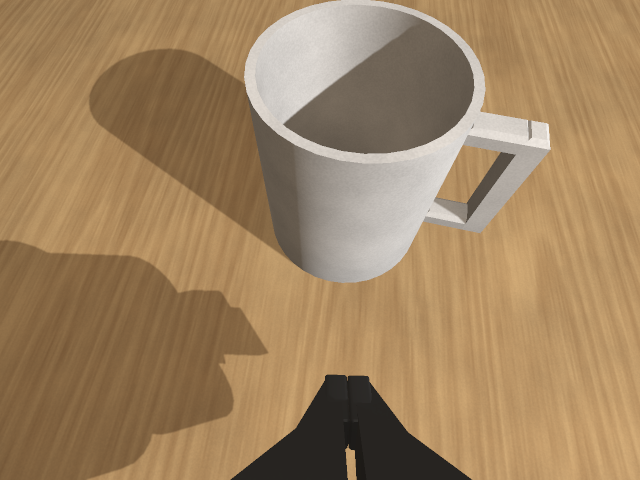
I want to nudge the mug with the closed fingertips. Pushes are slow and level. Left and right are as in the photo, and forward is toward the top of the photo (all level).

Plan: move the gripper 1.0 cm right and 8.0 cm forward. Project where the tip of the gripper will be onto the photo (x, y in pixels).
(364, 187)

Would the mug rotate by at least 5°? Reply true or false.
false

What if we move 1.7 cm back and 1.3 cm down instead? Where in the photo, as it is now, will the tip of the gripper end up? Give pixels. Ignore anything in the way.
(344, 446)

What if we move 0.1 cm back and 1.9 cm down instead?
(342, 395)

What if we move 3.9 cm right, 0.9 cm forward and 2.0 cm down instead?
(441, 369)
